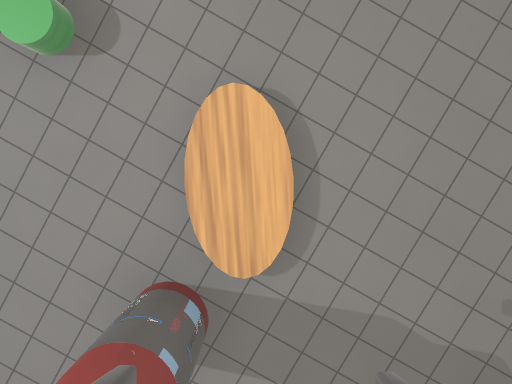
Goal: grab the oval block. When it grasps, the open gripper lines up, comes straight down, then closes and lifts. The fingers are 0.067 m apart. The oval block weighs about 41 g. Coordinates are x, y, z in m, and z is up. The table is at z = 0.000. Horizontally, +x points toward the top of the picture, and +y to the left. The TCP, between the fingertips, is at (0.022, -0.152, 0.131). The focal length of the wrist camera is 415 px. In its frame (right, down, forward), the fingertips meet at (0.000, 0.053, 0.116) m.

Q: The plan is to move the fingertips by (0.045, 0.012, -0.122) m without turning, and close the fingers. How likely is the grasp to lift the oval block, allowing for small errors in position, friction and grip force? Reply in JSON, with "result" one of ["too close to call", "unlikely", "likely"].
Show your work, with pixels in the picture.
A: Open fingertips: (180, 188) and (298, 190)
Their height above the table: 0.009 m
Way in: clear.
The fingers overlap it by 0.004 m from their tips.
Width at the pads: 0.060 m
Once gripped, the pads press on it head-on.
Weight: about 41 g
Center of mass: (239, 181), 0.004 m horizontally from the middle of where it's gripped
The pads can hold that.
Answer: {"result": "likely"}

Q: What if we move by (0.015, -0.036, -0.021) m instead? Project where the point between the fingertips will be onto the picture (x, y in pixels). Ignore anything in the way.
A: (366, 303)
